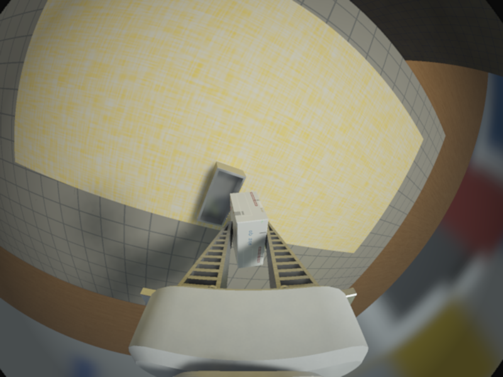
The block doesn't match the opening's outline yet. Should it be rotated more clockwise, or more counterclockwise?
It should be rotated more clockwise.

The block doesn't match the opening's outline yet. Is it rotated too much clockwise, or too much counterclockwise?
It's rotated too much counterclockwise.

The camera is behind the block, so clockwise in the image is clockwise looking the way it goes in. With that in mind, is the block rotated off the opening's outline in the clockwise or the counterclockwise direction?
It's rotated off in the counterclockwise direction.

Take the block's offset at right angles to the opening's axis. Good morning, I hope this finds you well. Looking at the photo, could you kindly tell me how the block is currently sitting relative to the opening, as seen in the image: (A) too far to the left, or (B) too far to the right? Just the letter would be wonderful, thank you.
B

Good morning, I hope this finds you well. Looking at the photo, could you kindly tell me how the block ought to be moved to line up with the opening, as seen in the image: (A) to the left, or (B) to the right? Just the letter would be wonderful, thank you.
A

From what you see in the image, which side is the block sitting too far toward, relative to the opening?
The right

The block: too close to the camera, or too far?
Too far

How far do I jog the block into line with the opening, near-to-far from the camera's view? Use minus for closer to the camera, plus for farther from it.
-19.1 mm

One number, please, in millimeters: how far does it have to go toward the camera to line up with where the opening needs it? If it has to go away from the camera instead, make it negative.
+19.1 mm
